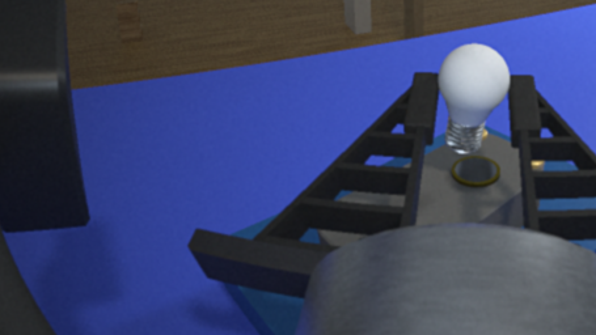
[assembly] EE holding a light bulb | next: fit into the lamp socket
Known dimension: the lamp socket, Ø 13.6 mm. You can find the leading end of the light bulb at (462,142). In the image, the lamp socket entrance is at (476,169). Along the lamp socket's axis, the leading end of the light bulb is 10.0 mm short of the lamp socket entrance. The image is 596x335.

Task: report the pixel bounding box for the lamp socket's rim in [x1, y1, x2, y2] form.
[455, 157, 496, 181]

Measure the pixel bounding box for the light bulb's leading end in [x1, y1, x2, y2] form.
[444, 130, 480, 154]

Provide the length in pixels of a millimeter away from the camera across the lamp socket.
1.8

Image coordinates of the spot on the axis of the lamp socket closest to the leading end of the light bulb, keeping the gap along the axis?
(476,144)

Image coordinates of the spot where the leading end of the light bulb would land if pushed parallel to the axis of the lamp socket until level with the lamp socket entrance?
(462,166)

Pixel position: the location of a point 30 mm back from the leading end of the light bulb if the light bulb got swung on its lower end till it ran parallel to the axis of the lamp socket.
(463,58)

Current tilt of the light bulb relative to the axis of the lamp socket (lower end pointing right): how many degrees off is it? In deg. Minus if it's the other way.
-7

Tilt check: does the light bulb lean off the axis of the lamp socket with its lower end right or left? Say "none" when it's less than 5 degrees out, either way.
Left

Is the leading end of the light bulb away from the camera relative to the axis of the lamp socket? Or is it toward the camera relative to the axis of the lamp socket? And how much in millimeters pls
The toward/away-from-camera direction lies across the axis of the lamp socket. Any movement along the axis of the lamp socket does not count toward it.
Away, 1.3 mm

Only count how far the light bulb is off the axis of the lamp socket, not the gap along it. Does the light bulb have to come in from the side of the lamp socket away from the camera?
Yes

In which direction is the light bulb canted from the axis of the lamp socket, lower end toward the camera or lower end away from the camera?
Away

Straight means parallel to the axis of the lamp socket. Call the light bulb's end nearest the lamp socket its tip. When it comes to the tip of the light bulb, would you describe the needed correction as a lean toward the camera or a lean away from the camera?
Toward

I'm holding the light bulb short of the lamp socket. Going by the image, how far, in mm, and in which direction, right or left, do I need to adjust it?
4.6 mm, right
